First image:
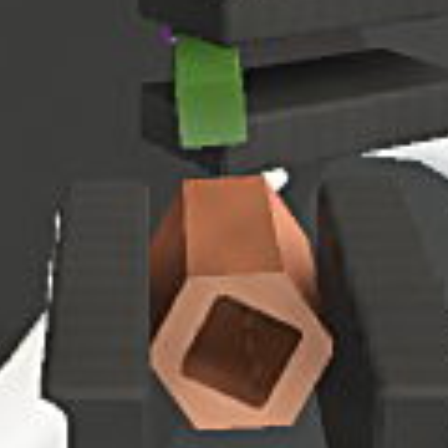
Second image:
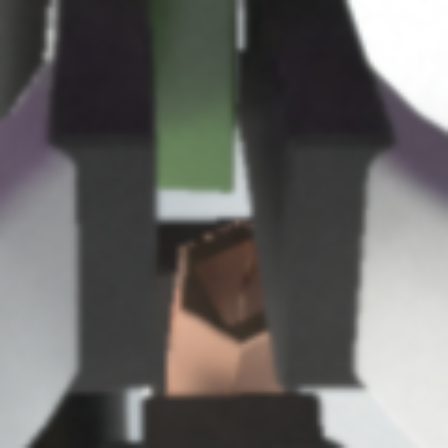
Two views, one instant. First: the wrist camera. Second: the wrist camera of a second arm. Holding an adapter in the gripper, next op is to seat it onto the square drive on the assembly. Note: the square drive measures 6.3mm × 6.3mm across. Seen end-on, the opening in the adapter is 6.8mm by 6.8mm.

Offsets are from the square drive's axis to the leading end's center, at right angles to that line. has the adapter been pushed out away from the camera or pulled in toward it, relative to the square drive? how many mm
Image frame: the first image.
pushed out away from the camera, 3.7 mm
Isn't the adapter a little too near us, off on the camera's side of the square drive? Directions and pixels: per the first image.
No
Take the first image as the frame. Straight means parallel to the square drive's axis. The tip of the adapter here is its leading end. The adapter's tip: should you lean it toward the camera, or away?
toward
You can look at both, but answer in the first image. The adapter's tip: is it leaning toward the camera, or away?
away
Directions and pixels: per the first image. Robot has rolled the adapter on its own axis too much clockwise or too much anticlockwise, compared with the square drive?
clockwise
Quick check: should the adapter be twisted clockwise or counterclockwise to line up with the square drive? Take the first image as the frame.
counterclockwise
